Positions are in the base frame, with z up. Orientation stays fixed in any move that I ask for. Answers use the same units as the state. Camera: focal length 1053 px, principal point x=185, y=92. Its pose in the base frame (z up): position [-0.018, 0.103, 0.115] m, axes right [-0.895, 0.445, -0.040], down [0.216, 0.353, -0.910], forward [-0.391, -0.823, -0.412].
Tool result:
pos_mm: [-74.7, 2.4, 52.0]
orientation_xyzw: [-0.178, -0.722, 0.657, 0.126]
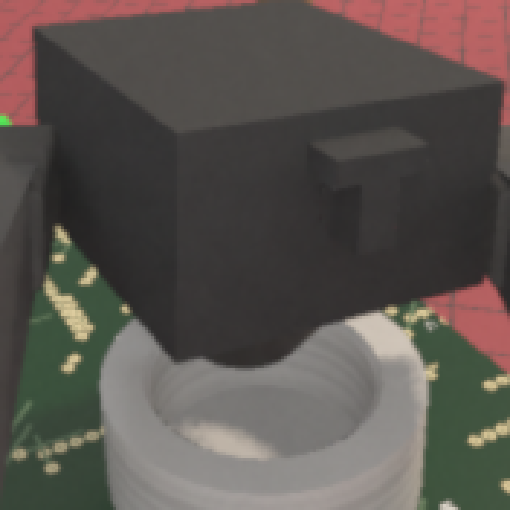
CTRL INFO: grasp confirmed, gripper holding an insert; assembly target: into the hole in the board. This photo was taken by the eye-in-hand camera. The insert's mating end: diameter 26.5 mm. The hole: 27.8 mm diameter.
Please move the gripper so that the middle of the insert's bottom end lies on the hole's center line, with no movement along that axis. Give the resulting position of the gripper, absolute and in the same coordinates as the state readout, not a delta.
[-74.9, 7.2, 52.0]

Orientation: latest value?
[-0.178, -0.722, 0.657, 0.126]
